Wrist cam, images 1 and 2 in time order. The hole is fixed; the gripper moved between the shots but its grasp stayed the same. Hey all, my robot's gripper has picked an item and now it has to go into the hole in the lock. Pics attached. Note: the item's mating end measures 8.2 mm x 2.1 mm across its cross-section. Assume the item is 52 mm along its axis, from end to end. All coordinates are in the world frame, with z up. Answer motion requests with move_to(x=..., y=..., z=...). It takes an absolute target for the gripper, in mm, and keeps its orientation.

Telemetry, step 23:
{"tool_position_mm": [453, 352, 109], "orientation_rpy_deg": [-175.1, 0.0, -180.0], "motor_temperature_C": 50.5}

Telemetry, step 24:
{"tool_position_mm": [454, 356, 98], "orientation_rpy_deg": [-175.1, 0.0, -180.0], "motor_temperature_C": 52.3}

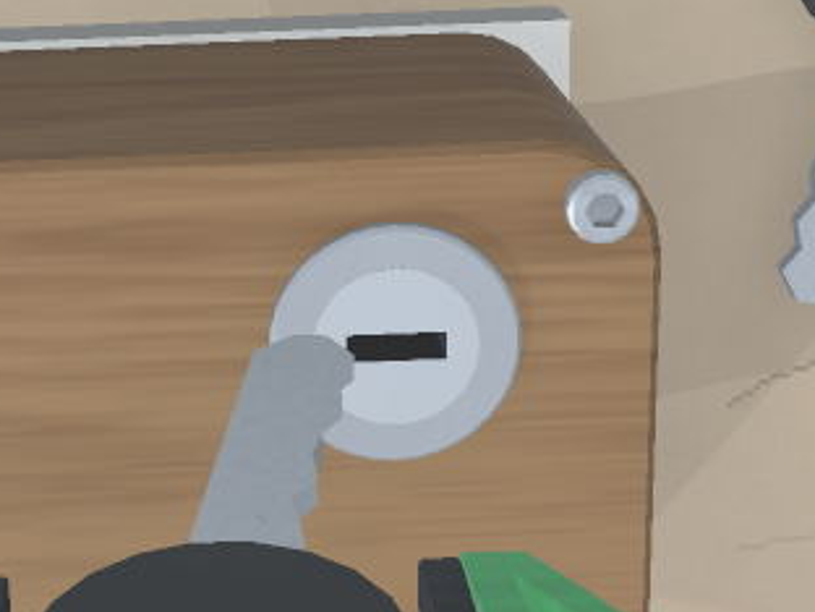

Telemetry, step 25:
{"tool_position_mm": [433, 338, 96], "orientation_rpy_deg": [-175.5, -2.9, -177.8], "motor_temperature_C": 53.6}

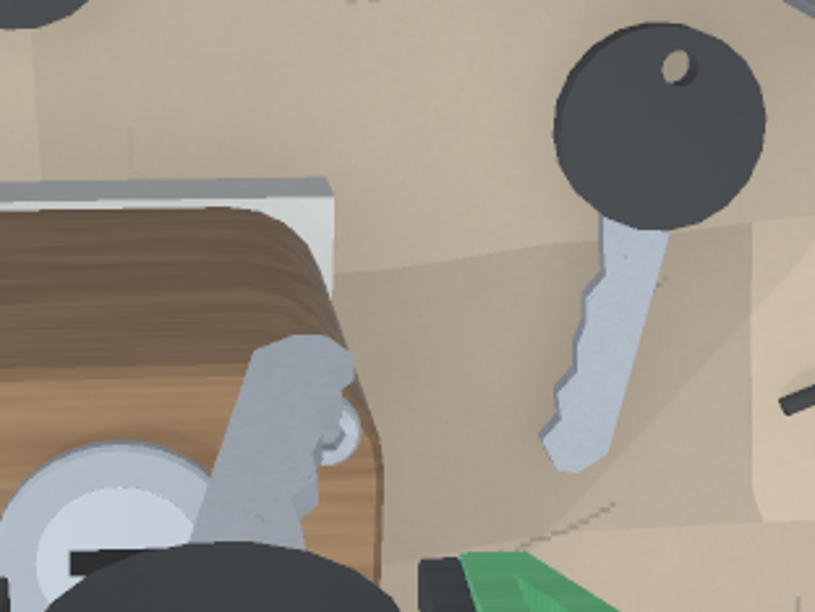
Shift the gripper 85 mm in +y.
move_to(x=433, y=423, z=96)

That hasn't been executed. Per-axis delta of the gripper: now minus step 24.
[-21, -18, -2]

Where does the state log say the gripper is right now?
[433, 338, 96]
